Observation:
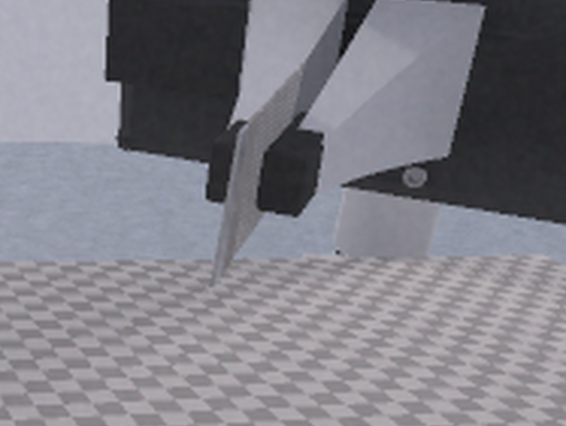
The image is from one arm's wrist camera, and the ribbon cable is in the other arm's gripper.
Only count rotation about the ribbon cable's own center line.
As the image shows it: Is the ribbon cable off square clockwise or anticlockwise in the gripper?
clockwise
